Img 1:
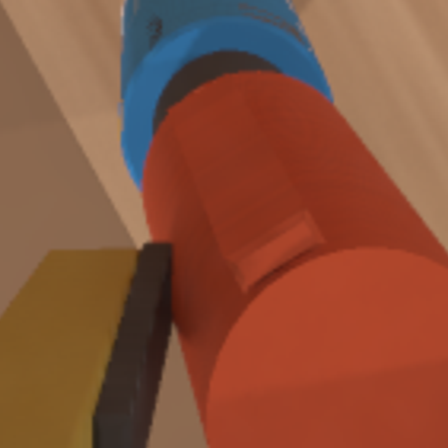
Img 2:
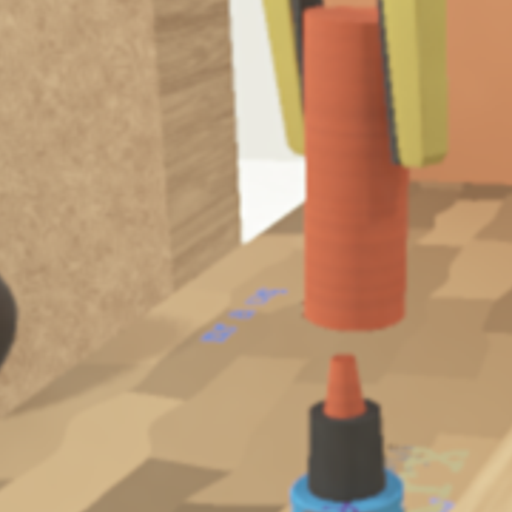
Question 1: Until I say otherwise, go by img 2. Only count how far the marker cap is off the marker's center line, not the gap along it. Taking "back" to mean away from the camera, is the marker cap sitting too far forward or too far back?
too far back
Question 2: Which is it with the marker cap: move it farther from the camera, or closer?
Move it closer to the camera, 1.2 mm.
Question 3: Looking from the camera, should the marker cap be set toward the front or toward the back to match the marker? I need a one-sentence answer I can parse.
It should be set toward the front.
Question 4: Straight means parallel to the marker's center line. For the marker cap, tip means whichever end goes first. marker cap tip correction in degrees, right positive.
2
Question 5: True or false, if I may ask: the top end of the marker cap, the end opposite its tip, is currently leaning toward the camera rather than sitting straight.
True
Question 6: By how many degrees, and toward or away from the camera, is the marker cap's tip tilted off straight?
3 degrees, away from the camera.
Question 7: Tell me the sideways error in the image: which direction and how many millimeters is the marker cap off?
Right, 2.5 mm
